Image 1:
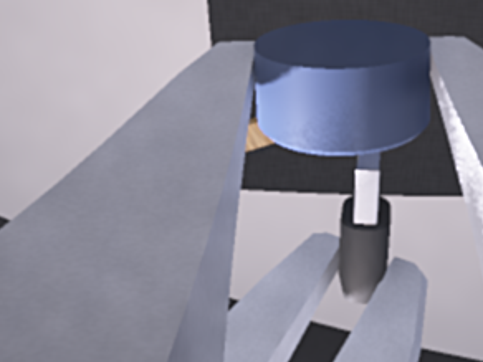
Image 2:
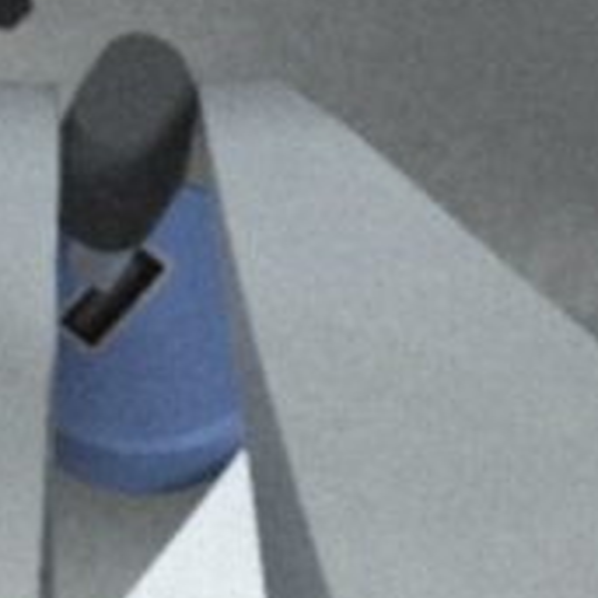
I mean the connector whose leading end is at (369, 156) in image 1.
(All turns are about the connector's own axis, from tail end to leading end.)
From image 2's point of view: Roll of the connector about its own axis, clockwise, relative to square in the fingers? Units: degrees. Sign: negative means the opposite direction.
+31

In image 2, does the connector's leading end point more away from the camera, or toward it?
Away

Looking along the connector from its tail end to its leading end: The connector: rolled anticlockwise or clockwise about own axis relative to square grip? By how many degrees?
Clockwise, 31 deg

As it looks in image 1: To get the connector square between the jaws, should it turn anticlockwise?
No
